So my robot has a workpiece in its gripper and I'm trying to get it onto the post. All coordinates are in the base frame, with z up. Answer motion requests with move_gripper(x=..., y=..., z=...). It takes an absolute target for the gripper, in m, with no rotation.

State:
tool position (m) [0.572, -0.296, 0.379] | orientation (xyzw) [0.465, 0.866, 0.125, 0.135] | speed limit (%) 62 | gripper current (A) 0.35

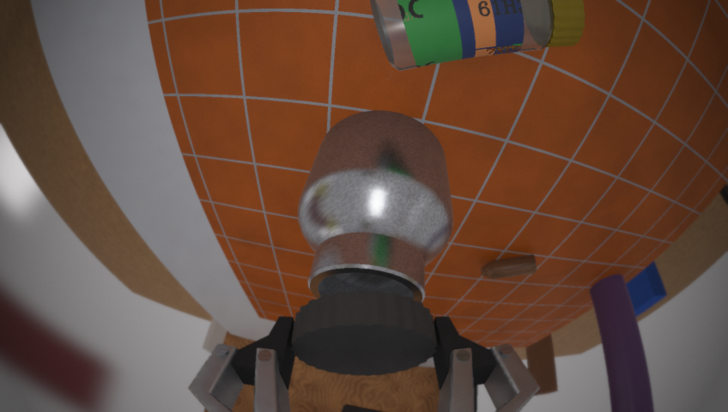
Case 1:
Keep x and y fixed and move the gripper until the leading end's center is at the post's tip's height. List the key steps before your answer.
Now at [0.572, -0.296, 0.379]
Move by [0.000, 0.000, -0.012]
x: 0.572 + 0.000 = 0.572
y: -0.296 + 0.000 = -0.296
z: 0.379 - 0.012 = 0.367
So: move_gripper(x=0.572, y=-0.296, z=0.367)

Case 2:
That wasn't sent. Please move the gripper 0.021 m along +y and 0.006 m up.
move_gripper(x=0.572, y=-0.275, z=0.385)

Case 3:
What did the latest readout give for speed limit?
62%
